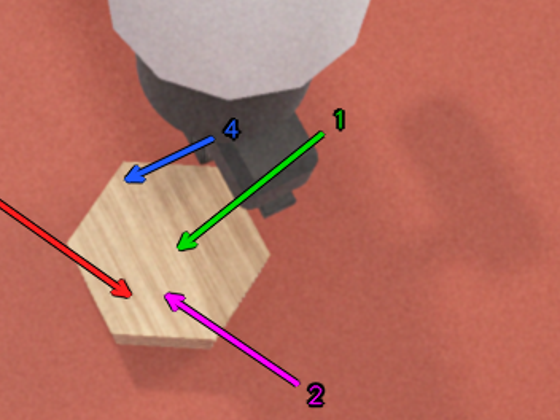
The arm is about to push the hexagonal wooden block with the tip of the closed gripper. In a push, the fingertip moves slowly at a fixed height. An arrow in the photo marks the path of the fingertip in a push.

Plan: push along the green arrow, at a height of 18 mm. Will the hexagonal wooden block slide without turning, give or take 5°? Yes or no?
Yes

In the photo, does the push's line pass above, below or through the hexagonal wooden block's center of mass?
Through it

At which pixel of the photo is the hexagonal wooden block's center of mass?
[168, 258]

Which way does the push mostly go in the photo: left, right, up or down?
left

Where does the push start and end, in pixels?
From [321, 134] to [180, 247]
